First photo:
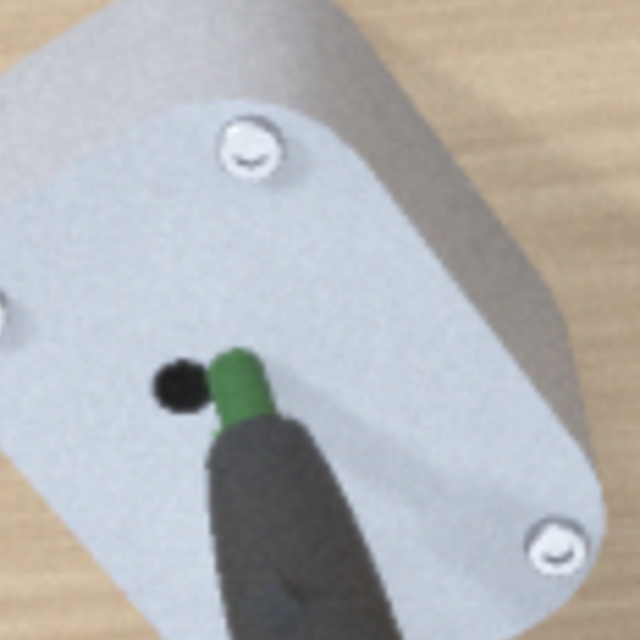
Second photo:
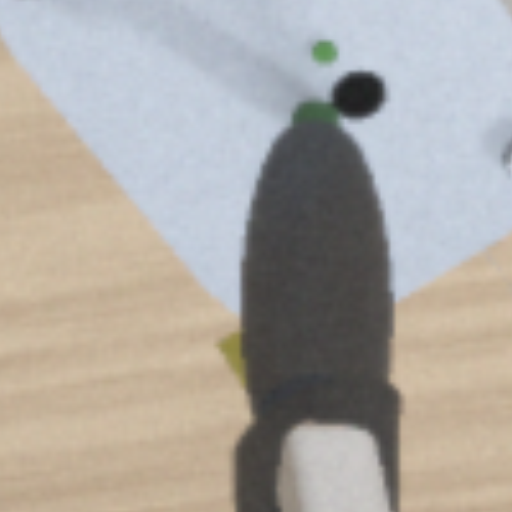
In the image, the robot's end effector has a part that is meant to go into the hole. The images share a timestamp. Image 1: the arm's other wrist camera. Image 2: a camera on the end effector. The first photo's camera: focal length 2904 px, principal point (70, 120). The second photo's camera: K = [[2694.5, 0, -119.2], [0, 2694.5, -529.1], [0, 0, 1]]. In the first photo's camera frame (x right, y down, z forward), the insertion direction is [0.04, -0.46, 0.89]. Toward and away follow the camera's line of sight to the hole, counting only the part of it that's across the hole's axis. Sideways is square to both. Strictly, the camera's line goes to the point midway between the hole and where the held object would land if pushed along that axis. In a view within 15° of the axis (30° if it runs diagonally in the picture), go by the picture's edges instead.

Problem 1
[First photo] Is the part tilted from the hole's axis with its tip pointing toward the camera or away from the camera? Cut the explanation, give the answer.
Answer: toward
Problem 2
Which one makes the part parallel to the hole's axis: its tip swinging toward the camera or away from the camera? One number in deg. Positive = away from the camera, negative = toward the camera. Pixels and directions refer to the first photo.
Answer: 10.8
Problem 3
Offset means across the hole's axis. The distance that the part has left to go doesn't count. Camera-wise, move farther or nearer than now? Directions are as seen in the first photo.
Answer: Farther
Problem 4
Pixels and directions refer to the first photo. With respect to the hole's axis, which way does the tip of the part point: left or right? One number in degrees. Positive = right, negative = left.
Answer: -11.3
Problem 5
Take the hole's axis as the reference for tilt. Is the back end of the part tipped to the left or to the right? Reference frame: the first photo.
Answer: right
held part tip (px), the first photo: (234, 368)
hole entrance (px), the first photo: (184, 387)
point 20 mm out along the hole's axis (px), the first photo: (181, 558)
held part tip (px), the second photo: (316, 122)
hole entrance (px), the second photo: (358, 95)
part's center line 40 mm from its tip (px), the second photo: (316, 364)
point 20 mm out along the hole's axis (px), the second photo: (415, 247)
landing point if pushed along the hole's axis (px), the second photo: (314, 117)
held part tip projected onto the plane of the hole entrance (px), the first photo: (234, 364)
